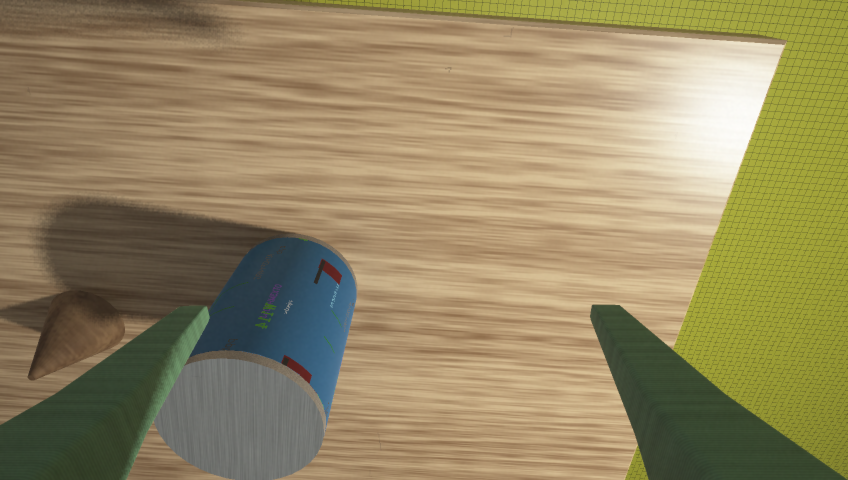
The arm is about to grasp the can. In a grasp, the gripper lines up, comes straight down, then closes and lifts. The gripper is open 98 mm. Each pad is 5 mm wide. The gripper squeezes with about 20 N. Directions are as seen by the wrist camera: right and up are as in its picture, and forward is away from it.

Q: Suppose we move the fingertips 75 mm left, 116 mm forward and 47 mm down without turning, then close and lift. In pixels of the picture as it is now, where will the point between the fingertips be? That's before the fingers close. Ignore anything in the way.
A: (254, 375)

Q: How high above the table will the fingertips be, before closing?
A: 82 mm

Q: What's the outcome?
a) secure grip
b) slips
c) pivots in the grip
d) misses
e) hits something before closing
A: a

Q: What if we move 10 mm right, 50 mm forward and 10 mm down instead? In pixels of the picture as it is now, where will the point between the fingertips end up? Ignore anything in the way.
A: (433, 321)

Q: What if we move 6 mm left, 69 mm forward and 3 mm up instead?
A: (390, 279)

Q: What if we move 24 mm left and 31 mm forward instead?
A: (326, 298)

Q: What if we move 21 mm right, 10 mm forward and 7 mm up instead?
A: (475, 279)
